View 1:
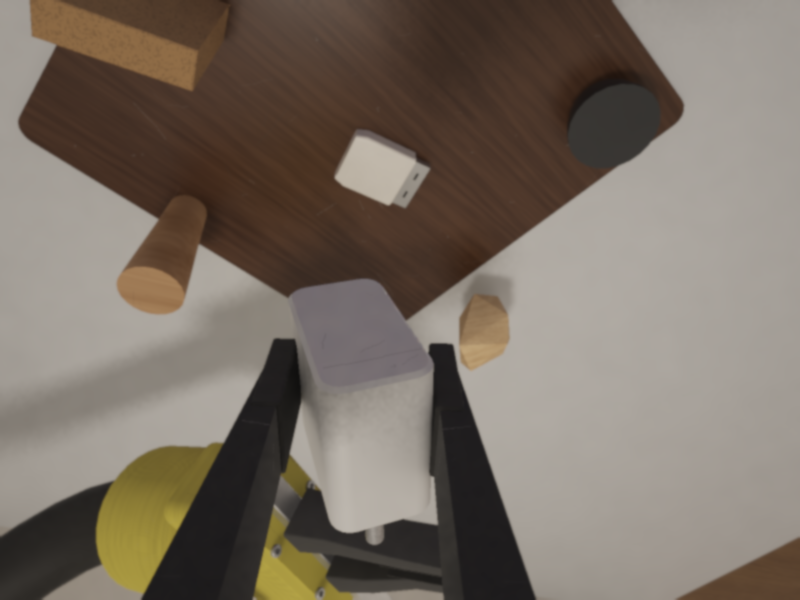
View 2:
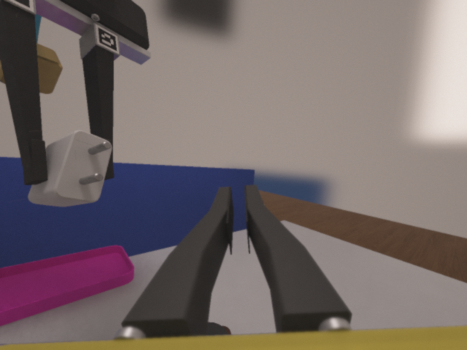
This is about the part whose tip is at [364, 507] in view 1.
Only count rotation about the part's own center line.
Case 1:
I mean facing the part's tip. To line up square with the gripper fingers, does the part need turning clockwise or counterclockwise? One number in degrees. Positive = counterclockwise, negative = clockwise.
18

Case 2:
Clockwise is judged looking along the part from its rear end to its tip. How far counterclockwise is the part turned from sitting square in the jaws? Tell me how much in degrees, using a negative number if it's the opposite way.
18

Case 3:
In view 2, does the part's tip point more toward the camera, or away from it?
toward

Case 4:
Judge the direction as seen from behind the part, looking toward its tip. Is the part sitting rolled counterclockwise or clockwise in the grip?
counterclockwise
